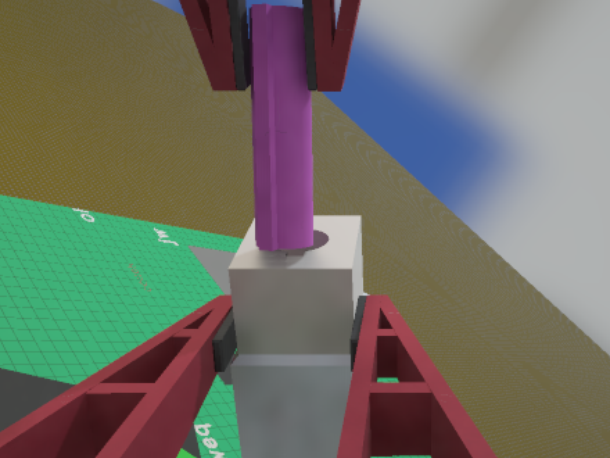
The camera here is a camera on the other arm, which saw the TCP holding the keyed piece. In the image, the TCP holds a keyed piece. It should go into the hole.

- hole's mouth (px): (300, 239)
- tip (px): (284, 244)
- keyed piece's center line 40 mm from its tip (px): (280, 44)
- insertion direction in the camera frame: [0.00, 0.91, 0.42]
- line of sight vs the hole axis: 67 degrees
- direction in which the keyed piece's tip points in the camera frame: [-0.01, 0.98, 0.18]
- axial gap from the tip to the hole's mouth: 1.6 mm
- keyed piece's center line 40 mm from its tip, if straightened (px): (269, 46)
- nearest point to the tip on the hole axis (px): (299, 233)
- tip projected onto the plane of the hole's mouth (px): (285, 251)
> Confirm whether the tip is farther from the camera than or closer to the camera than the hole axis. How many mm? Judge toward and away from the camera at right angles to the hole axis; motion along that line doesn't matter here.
closer, 5.5 mm
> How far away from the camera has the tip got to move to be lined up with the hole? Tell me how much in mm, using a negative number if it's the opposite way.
5.5
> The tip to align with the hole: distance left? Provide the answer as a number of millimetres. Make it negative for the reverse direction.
-3.2
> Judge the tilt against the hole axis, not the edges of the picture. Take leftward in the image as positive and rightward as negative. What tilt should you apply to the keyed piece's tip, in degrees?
-3°
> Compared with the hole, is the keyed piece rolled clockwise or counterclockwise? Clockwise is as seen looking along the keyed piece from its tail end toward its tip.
clockwise
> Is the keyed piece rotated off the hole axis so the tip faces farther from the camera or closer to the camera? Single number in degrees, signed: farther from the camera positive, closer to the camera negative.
-14
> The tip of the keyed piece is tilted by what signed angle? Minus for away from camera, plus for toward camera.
+14°
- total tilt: 14 degrees
